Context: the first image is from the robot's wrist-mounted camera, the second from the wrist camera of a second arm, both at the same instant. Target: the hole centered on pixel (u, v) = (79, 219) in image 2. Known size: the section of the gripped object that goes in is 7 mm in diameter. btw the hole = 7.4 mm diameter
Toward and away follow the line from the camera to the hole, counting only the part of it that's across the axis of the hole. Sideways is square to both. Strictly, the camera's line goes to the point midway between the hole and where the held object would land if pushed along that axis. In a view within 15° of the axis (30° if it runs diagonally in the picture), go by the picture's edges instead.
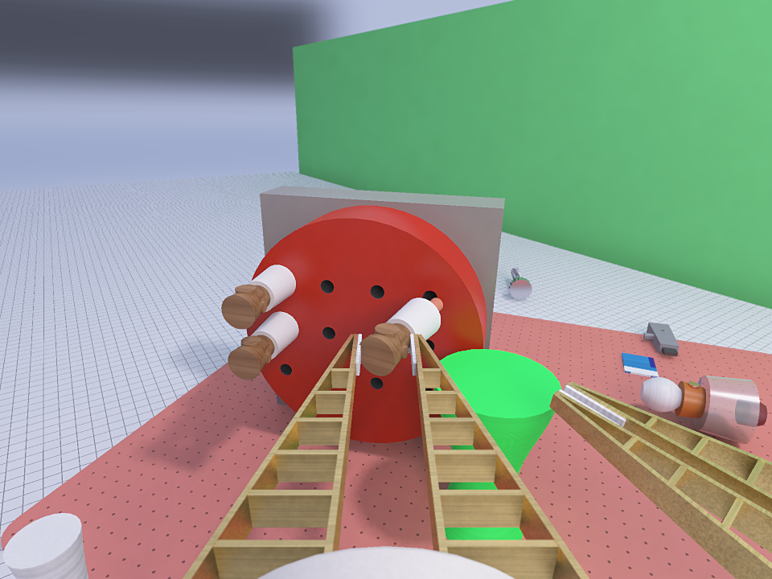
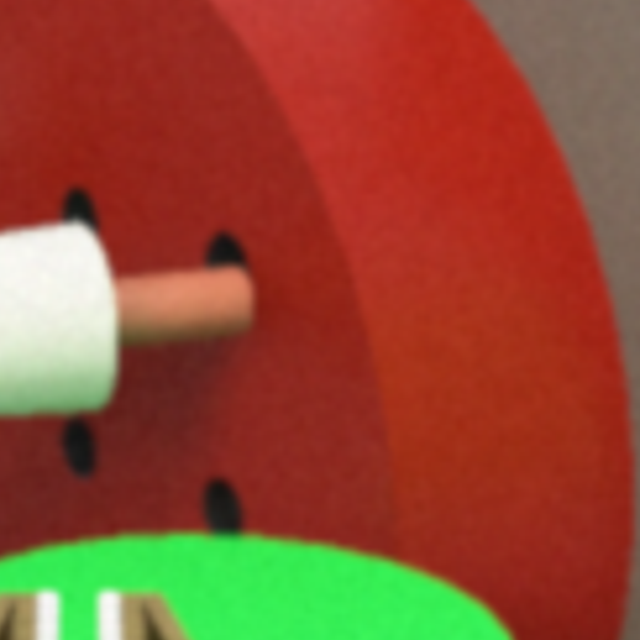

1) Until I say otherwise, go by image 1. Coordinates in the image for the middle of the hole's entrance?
(377,292)
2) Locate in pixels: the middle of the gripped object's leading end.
(437,304)
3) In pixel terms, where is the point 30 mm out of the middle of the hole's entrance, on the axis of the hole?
(360,315)
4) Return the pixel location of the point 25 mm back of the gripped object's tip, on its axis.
(414,323)
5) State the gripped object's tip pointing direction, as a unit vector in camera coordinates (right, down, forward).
[0.49, -0.33, 0.81]
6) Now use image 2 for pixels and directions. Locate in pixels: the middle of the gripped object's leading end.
(240,300)
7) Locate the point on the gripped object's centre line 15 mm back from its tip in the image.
(106,314)
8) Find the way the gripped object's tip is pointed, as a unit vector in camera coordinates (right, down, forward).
[0.94, -0.10, 0.31]
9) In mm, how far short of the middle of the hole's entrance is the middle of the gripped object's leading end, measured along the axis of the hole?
1.0 mm
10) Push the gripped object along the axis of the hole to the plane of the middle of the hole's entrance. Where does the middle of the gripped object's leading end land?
(248,298)
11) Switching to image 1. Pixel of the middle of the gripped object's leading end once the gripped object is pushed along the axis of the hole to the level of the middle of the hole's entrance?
(437,303)
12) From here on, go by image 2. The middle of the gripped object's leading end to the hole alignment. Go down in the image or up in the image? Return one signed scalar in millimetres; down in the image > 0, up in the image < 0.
-11.7
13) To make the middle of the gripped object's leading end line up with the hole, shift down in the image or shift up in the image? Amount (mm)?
up, 11.7 mm
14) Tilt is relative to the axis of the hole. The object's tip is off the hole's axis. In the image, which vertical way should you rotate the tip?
Up
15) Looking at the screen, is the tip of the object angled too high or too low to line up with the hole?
Too low
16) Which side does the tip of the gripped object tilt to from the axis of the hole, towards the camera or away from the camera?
towards
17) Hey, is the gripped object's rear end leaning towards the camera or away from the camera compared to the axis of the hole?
away
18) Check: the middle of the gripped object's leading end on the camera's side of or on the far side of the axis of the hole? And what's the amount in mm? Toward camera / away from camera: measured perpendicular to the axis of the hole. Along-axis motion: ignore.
camera's side, 29.2 mm
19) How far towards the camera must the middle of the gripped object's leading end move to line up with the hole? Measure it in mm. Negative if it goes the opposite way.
-29.2
